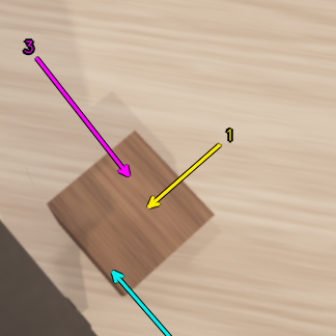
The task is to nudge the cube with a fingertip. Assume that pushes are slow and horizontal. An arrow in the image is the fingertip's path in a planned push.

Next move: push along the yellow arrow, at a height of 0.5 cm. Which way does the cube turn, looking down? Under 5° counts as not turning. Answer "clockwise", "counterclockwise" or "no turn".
no turn
